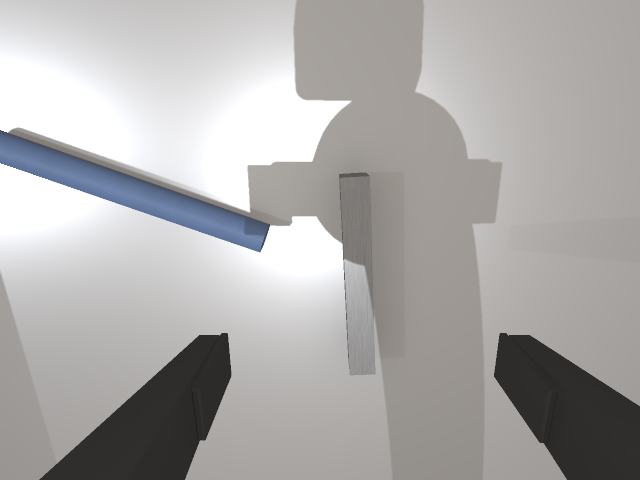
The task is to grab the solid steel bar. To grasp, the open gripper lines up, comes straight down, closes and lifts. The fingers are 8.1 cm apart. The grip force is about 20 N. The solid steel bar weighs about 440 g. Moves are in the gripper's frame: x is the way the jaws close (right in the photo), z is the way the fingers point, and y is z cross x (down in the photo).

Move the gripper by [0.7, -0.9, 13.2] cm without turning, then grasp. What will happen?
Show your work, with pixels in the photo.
Open fingertips: [292, 224] and [418, 224]
Their height above the table: 1.3 cm
Way in: clear.
The fingers overlap it by 1.1 cm from their tips.
Width at the pads: 1.7 cm
Once gripped, the pads press on it head-on.
Weight: about 440 g
Center of mass: [357, 276], 3.6 cm horizontally from the middle of where it's gripped
The pads can hold that.
Answer: It's held firmly, and lifts cleanly.

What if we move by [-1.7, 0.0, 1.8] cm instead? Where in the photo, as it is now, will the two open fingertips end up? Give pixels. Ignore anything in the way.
[195, 325] and [424, 325]

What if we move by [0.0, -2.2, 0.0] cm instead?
[225, 288] and [505, 287]
